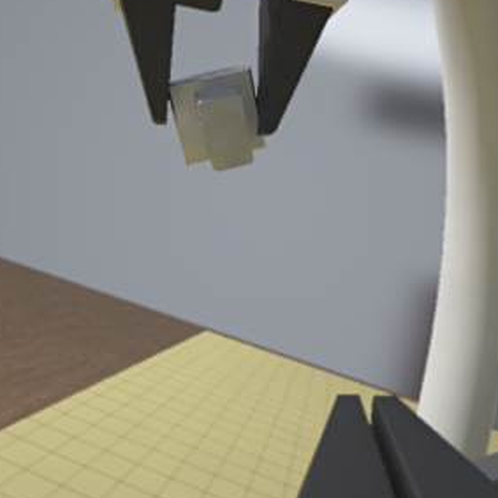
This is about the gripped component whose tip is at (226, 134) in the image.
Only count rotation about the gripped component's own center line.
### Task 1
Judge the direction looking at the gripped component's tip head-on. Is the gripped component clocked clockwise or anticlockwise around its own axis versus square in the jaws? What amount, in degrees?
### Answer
anticlockwise, 20 degrees
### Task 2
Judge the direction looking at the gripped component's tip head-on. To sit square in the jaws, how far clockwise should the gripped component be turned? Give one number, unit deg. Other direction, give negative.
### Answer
+20
